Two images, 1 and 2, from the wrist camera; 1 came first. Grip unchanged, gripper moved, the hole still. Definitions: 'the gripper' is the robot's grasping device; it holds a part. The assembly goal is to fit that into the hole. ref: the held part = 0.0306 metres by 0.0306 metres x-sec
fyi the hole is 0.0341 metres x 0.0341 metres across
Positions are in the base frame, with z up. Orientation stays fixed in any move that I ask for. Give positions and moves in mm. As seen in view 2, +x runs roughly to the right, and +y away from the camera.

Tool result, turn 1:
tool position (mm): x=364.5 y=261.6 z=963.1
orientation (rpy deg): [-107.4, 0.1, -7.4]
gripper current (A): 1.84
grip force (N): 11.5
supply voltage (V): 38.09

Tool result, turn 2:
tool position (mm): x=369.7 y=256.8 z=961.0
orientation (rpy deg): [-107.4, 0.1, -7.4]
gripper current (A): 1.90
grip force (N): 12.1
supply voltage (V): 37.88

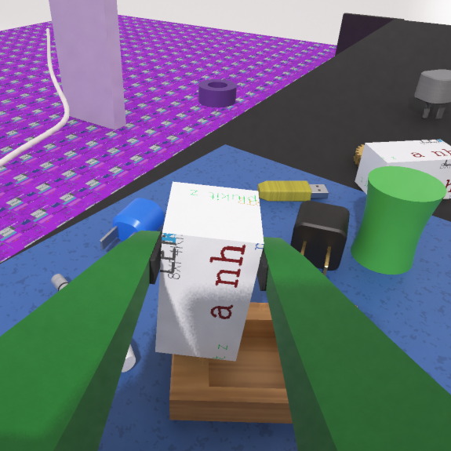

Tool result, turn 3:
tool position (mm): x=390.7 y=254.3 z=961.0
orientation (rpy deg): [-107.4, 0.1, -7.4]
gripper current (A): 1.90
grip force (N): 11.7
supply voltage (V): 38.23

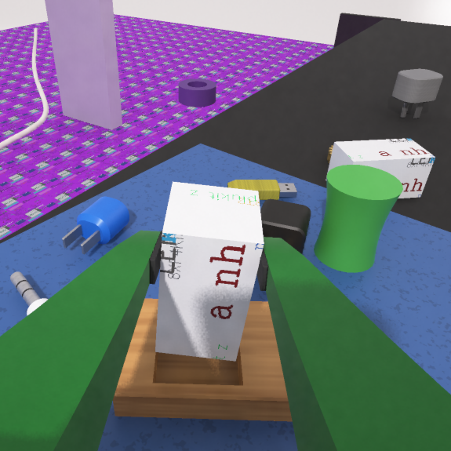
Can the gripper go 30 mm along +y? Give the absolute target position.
x=390.7 y=284.3 z=961.0
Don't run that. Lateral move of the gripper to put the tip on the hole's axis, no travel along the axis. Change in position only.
x=0.0 y=-4.9 z=0.0
